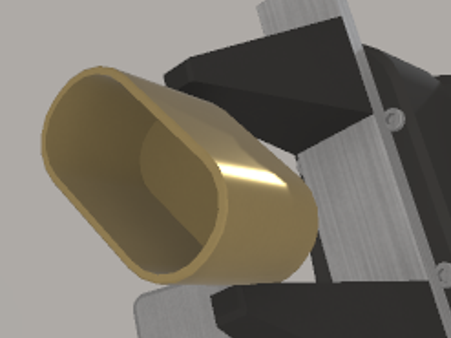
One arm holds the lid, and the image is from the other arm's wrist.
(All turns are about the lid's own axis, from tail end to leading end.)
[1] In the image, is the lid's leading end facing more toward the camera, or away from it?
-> Toward
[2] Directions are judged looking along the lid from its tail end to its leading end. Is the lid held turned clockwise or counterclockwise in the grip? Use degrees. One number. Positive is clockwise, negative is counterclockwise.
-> 31
